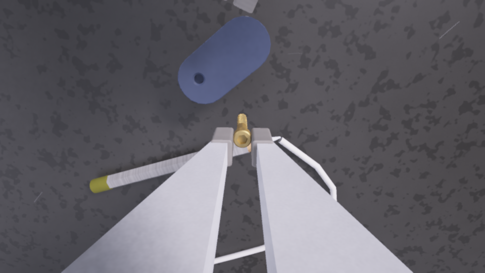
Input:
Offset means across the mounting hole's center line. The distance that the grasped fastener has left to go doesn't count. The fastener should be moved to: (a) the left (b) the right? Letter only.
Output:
a
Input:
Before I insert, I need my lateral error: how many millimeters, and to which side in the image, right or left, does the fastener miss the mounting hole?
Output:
23.4 mm, right
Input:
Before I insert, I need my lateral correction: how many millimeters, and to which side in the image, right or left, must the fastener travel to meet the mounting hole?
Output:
23.4 mm, left
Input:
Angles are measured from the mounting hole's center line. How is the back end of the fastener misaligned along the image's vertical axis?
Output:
Tilted up
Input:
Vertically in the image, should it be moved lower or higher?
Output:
Higher
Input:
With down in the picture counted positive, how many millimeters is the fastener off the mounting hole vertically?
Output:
19.7 mm
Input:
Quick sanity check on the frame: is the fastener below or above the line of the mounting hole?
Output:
Below
